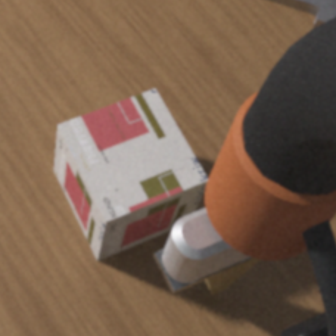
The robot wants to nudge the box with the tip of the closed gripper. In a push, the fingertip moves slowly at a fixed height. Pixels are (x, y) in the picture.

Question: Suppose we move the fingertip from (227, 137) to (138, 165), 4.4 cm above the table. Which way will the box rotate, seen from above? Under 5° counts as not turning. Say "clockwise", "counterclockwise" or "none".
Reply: none
